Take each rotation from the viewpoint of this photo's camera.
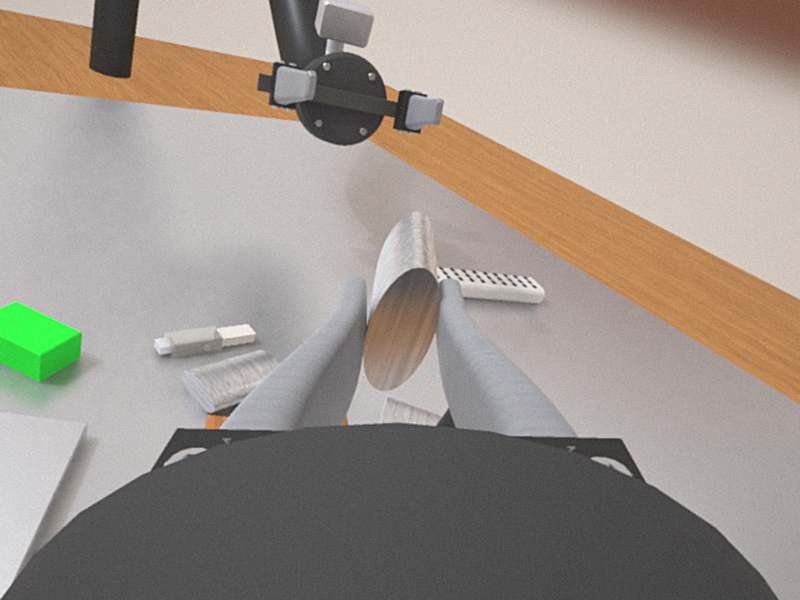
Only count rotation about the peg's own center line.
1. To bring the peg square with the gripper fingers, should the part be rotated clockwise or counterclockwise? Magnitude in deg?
counterclockwise, 17 degrees

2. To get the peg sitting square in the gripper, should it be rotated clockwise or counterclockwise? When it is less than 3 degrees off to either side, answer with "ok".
counterclockwise
